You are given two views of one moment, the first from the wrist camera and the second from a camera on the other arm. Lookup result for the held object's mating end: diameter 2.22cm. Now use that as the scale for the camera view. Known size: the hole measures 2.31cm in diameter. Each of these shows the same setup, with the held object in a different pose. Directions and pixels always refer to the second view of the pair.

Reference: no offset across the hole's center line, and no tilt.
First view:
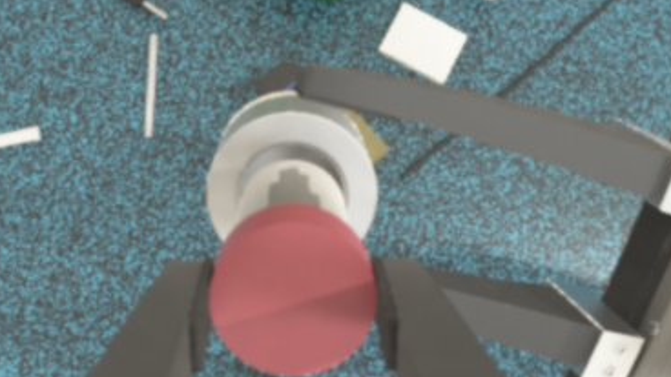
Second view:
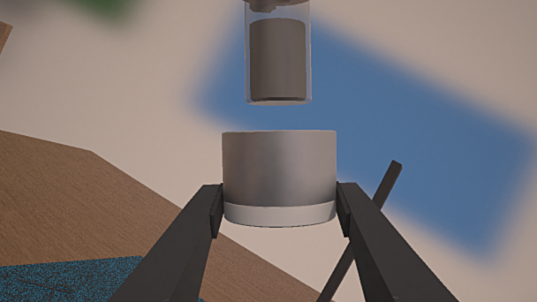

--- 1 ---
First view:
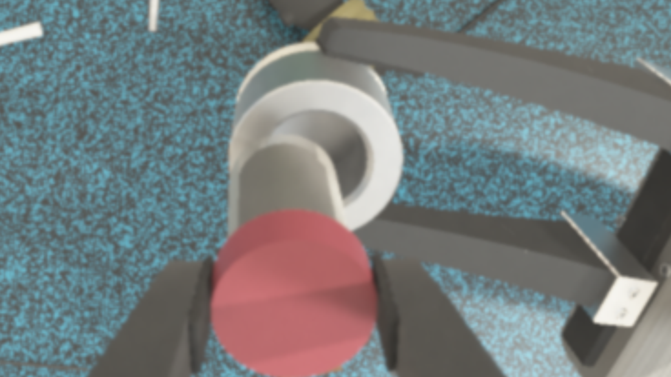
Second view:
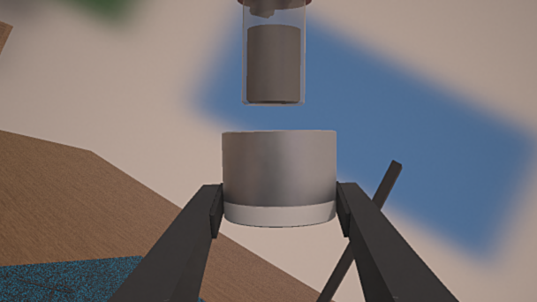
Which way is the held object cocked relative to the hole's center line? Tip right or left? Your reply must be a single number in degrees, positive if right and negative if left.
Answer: -1
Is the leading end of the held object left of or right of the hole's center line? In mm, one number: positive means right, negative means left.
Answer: -1.8
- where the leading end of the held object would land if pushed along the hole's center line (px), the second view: [273, 131]

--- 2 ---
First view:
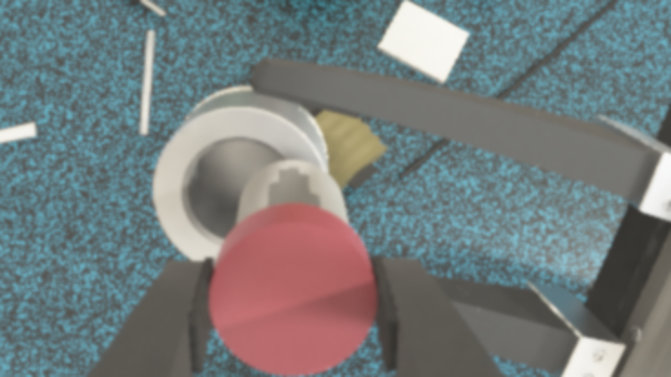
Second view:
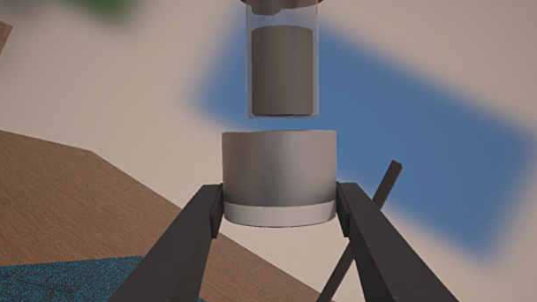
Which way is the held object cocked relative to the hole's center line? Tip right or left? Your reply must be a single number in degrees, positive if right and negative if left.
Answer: -1
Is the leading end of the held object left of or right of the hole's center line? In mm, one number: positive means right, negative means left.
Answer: 1.2
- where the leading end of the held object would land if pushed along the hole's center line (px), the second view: [282, 130]

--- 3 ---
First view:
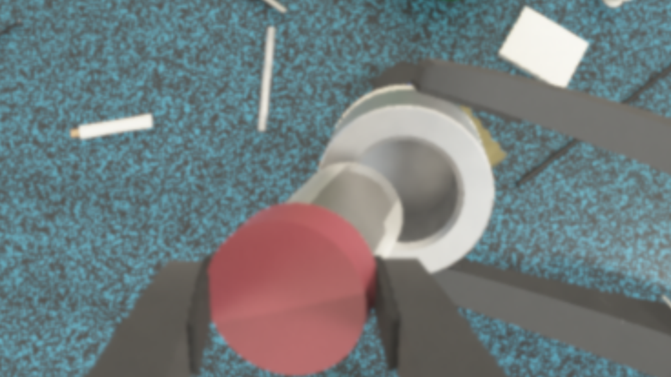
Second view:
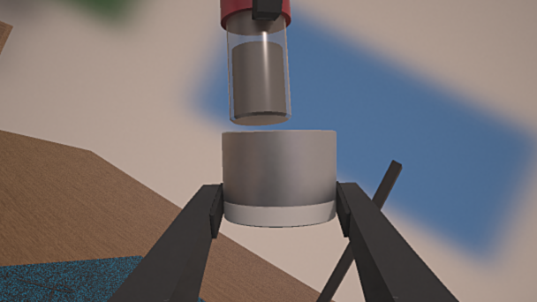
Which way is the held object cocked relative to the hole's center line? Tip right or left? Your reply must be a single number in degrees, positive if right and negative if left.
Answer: 2
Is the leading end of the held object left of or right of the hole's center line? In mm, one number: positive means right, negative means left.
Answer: -6.3
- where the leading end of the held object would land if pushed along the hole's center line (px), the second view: [260, 131]

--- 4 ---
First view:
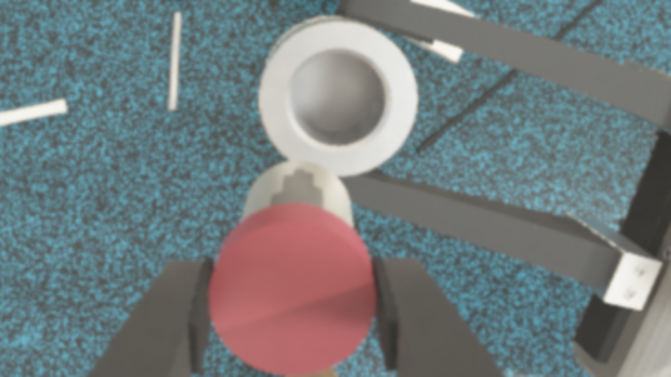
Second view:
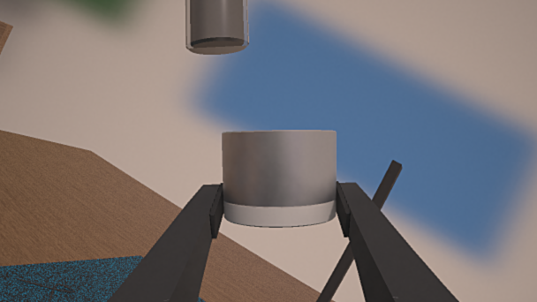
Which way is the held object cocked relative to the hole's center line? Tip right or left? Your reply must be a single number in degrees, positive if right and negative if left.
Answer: 2
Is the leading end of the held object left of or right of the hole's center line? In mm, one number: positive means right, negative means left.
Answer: -20.6
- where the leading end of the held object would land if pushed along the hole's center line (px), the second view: [218, 132]

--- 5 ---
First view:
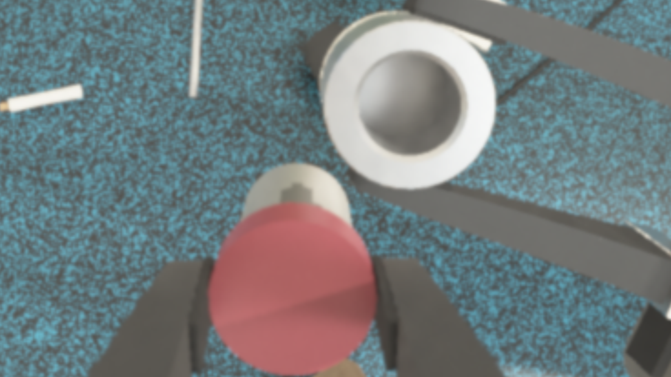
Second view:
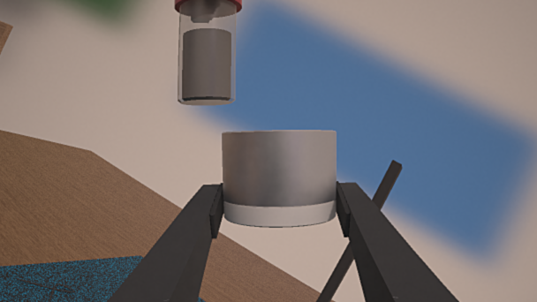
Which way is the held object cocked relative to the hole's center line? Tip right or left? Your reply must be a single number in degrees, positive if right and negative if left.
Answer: -1
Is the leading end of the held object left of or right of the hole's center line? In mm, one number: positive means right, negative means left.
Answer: -25.7
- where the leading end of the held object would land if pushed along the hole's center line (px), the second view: [206, 133]
